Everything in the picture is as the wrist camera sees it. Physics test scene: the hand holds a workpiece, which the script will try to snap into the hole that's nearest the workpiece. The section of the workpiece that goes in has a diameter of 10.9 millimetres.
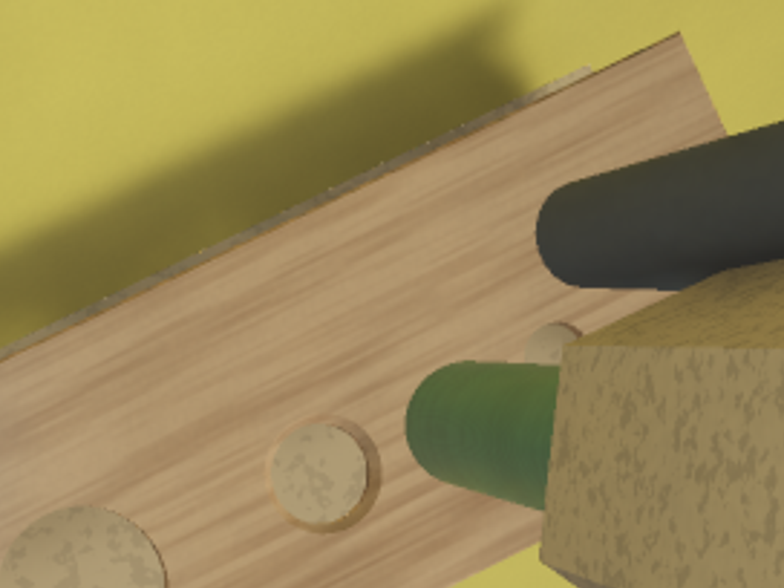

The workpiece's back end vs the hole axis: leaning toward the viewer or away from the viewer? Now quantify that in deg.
toward, 5.0°

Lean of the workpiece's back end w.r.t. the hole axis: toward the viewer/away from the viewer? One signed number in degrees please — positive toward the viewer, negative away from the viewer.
5.0

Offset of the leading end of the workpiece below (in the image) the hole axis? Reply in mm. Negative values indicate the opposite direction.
-4.2

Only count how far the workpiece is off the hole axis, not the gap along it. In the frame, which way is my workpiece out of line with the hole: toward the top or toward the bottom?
top

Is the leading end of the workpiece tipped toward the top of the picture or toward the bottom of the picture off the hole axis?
up

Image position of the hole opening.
(323, 473)

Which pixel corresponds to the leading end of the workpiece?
(467, 423)

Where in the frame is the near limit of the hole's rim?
(273, 476)

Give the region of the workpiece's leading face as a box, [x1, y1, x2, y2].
[404, 360, 530, 486]

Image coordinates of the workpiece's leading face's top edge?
(466, 360)

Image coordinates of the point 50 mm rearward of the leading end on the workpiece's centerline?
(734, 468)

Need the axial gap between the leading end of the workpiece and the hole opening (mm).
41.7 mm

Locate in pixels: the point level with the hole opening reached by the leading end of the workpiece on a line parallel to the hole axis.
(322, 435)
